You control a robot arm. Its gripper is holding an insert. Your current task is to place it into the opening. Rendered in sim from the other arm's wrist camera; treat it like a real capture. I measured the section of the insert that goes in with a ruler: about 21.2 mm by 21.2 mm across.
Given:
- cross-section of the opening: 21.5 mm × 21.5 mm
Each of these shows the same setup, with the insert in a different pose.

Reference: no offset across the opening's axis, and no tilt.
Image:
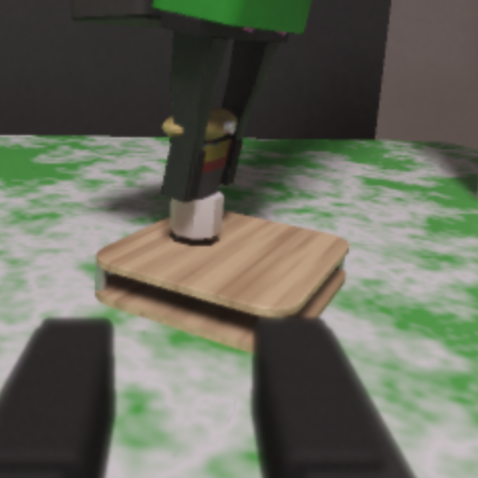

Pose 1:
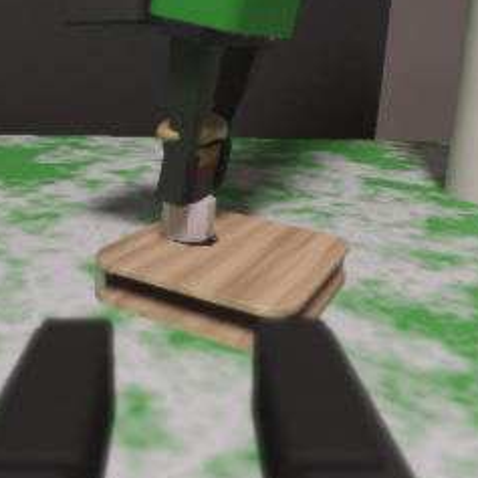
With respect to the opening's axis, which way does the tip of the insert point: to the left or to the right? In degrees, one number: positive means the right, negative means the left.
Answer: 0
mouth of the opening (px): (194, 237)
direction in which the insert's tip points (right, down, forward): [-0.06, 0.98, 0.17]

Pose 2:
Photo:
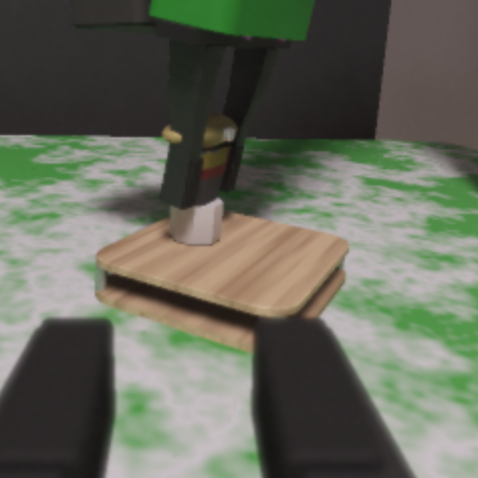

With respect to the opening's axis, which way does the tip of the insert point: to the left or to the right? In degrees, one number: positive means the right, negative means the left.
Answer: 0
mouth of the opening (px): (194, 237)
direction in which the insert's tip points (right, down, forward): [-0.06, 0.98, 0.17]
